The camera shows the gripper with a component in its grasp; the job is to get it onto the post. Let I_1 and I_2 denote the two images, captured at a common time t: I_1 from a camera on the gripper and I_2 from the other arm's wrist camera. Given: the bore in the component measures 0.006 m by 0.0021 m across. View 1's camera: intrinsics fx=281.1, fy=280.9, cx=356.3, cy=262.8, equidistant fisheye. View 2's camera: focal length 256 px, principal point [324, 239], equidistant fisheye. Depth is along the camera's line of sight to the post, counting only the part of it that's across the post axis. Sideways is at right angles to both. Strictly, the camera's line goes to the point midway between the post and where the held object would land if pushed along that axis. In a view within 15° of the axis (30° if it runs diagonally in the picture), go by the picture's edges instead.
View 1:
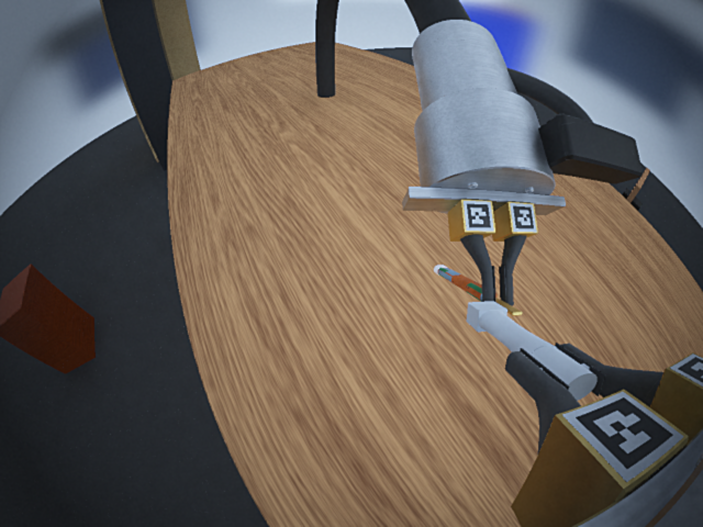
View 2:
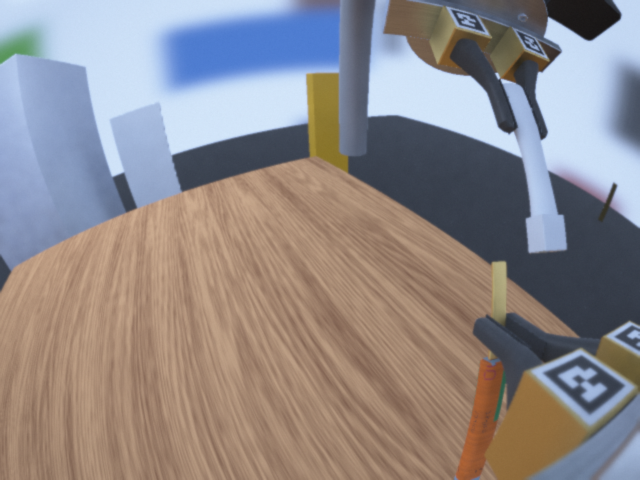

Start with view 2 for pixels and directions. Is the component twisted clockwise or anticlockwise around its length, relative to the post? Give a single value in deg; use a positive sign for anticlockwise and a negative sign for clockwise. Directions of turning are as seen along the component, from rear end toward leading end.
-1
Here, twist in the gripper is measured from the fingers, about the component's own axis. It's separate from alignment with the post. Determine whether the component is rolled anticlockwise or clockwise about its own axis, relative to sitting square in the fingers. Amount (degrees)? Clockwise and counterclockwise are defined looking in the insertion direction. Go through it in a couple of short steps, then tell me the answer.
Across its leading end, its midline runs from [539, 252] to [557, 250]
Square in the fingers, that would run from [539, 252] to [557, 250]
So it's rolled about 0°
Final answer: 0 degrees
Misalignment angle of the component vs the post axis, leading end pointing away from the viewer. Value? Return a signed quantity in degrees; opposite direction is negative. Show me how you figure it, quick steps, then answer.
Leading end at [548, 251]
50 mm back along its center line: [521, 118]
If it were straight, that would be at [521, 118]
The difference has a component of 0.0 px toward the viewer
At about 1.25 px/mm, that's 0.0 / 1.25 = 0.0 mm
Its rear end leans asin(0.0 / 50) = 0° that way
Final answer: 0
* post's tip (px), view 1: [517, 314]
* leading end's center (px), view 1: [480, 311]
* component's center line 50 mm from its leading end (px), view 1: [549, 363]
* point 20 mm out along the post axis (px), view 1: [542, 328]
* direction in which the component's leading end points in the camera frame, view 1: [0.00, -0.14, 0.99]
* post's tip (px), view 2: [498, 261]
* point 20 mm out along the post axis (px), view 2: [493, 198]
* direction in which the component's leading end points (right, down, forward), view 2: [0.01, 0.99, -0.12]
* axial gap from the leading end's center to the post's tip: 2.1 mm
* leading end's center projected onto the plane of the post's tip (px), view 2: [548, 257]
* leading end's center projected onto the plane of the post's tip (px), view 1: [478, 310]
